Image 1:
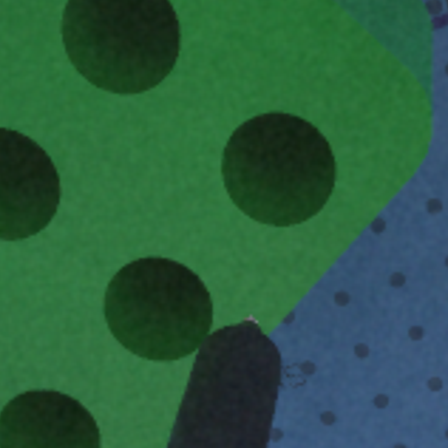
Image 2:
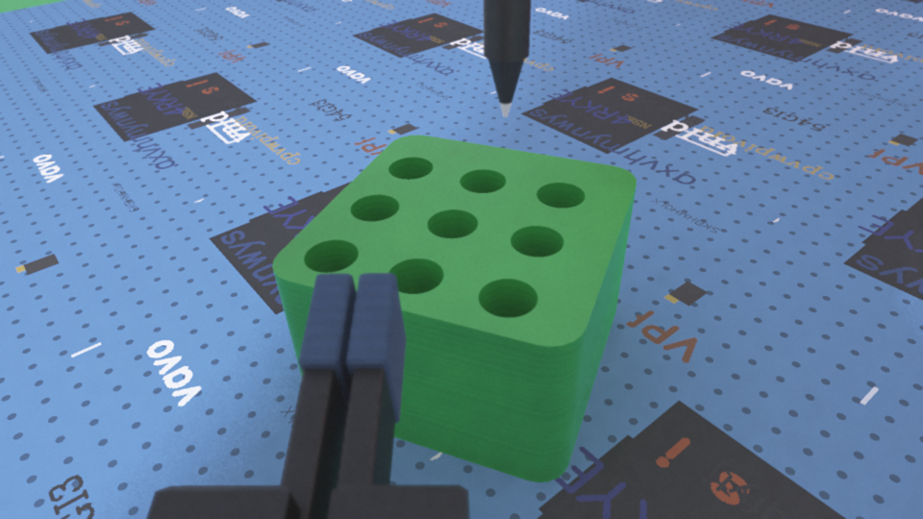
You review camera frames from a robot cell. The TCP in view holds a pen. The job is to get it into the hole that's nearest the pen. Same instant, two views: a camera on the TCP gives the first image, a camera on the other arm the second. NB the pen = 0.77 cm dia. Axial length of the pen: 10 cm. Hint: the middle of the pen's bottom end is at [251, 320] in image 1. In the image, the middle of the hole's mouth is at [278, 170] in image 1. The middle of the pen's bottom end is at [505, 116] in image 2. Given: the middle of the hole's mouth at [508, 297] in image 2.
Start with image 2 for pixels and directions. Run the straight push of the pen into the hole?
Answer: Yes. It's lined up and straight, so push it straight in.
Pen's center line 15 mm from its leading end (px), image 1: [234, 382]
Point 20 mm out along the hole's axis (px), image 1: [263, 223]
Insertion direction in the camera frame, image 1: [0.02, -0.51, 0.86]
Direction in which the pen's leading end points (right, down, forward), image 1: [0.02, -0.51, 0.86]
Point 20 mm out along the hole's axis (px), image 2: [509, 223]
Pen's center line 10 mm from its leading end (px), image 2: [506, 61]
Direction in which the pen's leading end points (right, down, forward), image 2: [0.03, 0.79, 0.61]
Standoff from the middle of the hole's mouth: 44.3 mm
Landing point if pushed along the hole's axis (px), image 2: [502, 301]
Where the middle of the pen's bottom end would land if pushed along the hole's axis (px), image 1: [286, 185]

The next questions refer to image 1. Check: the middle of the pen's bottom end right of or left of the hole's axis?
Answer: Right

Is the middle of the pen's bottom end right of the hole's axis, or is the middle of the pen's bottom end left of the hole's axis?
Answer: Right
